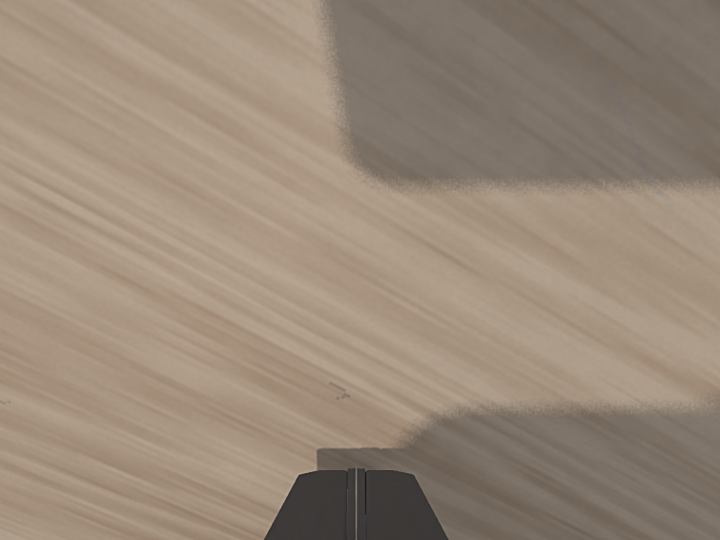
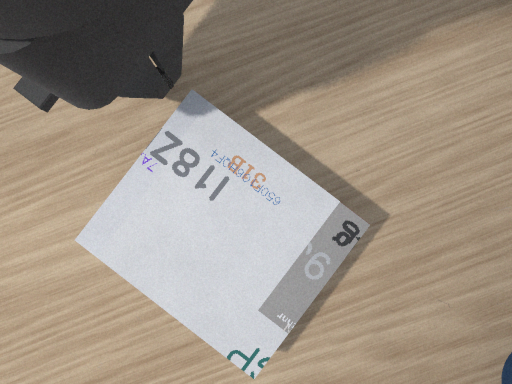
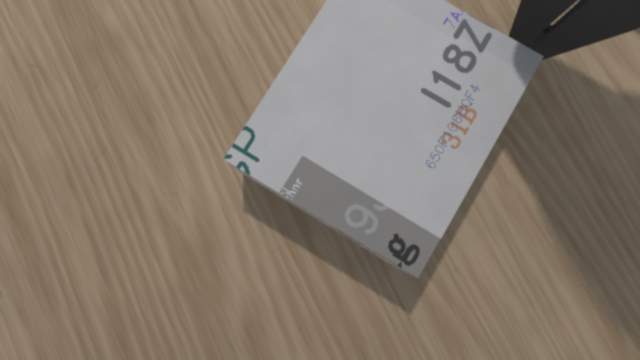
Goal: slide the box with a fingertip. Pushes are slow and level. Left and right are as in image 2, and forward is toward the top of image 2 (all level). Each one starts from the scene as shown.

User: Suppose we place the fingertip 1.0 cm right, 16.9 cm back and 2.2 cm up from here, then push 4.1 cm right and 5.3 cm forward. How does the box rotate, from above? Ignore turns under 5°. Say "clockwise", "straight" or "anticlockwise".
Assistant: anticlockwise

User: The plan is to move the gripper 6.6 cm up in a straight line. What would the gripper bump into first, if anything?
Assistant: Nothing

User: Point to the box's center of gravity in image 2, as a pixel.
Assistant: (225, 230)
